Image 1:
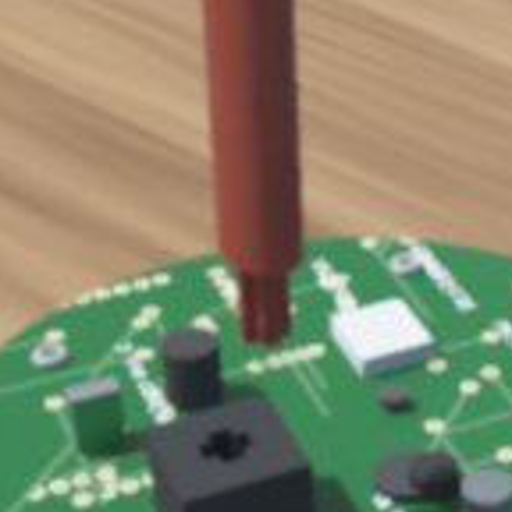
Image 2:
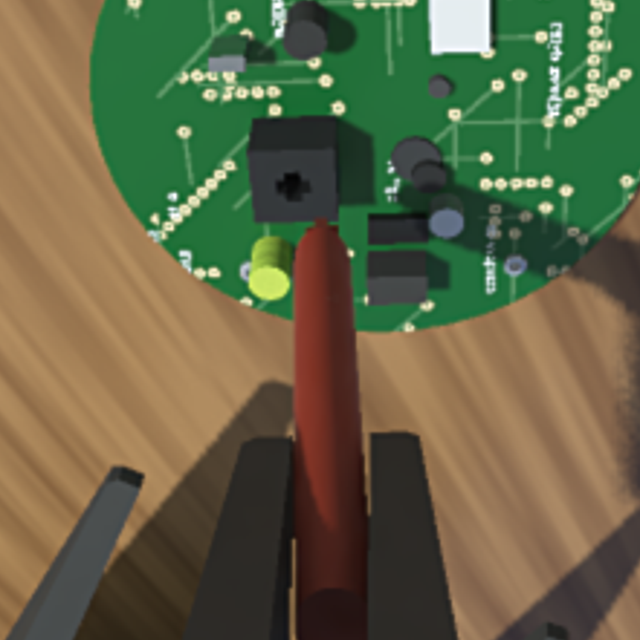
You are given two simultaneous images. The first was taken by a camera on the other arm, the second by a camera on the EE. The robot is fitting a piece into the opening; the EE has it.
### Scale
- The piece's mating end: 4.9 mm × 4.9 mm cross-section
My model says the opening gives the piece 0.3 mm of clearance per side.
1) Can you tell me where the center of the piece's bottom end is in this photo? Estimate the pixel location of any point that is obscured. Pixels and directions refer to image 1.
(265, 337)
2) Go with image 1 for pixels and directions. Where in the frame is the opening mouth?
(226, 445)
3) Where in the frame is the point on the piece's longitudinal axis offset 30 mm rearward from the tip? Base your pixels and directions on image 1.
(250, 52)
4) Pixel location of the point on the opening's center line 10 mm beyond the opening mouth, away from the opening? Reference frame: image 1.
(217, 366)
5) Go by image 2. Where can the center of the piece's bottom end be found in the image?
(321, 231)
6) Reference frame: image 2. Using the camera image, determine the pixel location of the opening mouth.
(293, 187)
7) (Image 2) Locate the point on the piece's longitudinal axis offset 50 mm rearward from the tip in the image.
(328, 447)
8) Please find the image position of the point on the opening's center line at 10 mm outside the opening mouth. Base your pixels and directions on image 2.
(288, 223)
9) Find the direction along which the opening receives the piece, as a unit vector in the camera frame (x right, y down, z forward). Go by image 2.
[0.00, -0.59, 0.81]
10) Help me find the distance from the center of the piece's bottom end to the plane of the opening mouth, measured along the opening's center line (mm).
12.1 mm
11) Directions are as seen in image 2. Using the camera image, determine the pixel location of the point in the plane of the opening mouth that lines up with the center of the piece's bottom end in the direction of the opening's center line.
(325, 187)
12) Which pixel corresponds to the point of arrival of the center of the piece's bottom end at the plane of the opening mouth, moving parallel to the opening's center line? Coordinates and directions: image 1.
(274, 433)
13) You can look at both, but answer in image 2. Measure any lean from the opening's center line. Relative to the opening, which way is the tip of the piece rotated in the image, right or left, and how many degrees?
Left, 2.8 degrees
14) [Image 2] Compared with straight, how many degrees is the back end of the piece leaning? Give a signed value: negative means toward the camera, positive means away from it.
-6.1°
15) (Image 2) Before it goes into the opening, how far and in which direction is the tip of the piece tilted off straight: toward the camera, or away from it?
6.1° away from the camera
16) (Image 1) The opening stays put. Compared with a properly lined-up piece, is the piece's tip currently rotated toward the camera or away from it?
The tip is rotated 6.4° toward the camera.
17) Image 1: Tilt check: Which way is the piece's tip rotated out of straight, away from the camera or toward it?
The tip is rotated 6.4° toward the camera.
